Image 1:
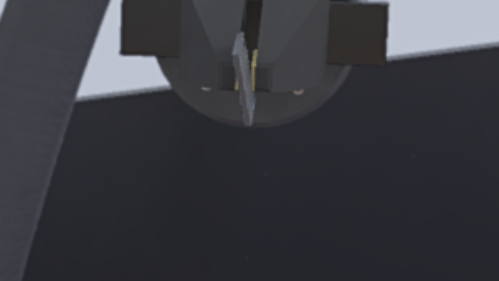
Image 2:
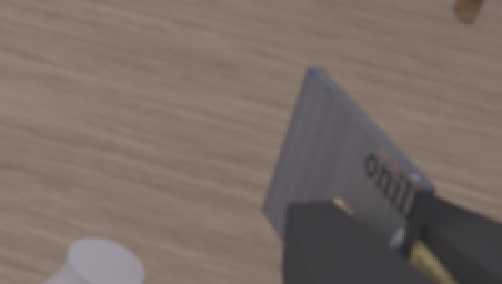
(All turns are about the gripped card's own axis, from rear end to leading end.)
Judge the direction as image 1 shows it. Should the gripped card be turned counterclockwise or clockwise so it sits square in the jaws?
clockwise
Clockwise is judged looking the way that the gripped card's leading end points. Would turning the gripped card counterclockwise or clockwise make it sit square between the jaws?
counterclockwise
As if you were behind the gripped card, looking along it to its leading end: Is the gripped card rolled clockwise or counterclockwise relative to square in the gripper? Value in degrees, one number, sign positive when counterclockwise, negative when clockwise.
-12.2
